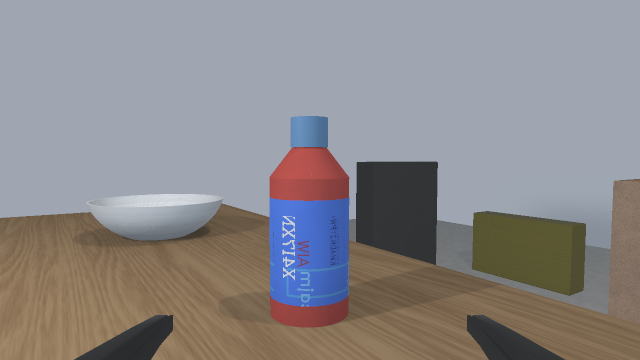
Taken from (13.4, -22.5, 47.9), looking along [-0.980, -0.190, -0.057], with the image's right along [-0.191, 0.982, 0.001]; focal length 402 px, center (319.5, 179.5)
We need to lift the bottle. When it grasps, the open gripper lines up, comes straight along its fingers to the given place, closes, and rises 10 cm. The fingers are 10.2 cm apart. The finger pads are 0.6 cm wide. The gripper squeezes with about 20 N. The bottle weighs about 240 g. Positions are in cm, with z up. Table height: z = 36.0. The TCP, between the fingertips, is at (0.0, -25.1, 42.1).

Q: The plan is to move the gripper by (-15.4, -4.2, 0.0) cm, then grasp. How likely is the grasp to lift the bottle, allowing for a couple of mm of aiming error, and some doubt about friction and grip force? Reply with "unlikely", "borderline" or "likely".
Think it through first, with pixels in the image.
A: Open fingertips: (234, 234) and (372, 235)
Their height above the table: 6.1 cm
Way in: clear.
The fingers overlap it by 2.2 cm from their tips.
Width at the pads: 5.6 cm
Once gripped, the pads press on it about 15° from head-on.
Weight: about 240 g
Center of mass: (309, 232)
The pads can hold that.
Answer: likely
